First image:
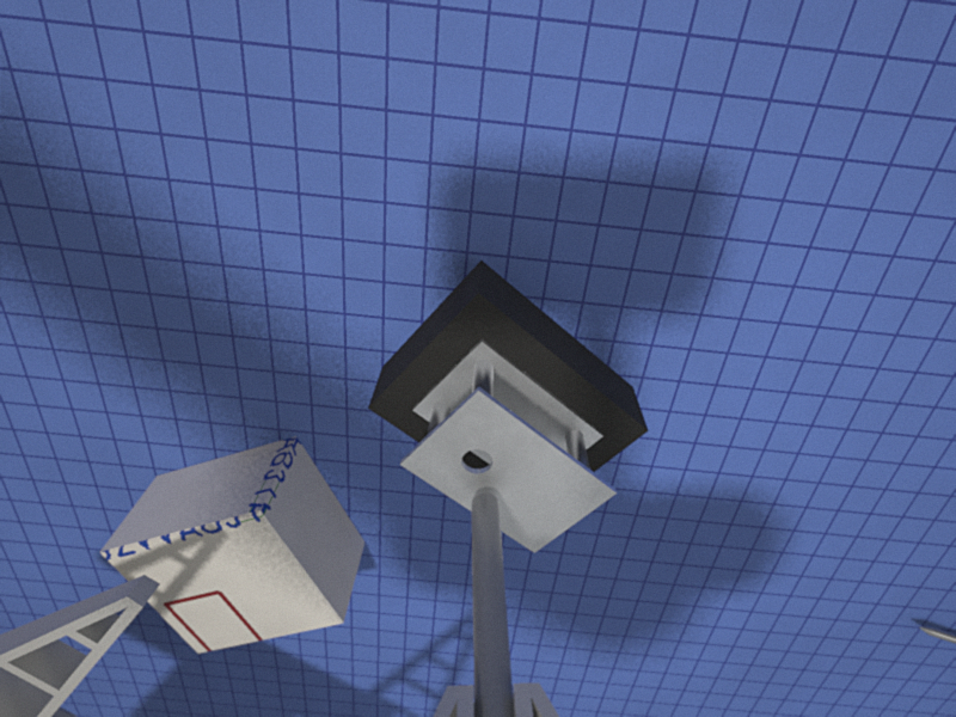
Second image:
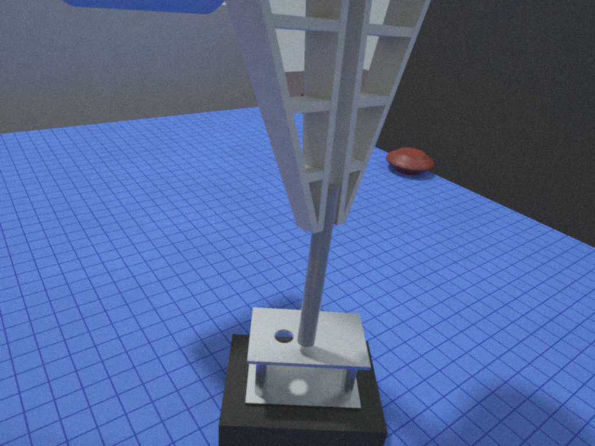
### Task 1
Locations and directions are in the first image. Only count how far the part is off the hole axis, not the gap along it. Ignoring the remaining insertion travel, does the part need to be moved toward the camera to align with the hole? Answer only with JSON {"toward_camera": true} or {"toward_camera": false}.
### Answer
{"toward_camera": true}
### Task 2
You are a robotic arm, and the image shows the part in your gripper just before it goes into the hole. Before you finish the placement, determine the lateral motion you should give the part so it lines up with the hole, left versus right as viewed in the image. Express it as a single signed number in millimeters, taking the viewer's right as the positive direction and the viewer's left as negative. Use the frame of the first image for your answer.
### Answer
-2.4 mm
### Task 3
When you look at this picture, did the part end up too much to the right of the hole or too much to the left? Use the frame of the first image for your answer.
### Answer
right
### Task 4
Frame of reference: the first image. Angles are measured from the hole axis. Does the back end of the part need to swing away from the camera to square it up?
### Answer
Yes
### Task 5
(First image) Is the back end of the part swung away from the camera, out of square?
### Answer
No
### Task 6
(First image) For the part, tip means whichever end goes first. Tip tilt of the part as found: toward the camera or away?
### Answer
As found, the tip is tilted 2° away from the camera.
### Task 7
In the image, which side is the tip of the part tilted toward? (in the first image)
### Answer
Left
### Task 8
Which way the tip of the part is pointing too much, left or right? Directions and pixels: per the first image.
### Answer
It points too much to the left.
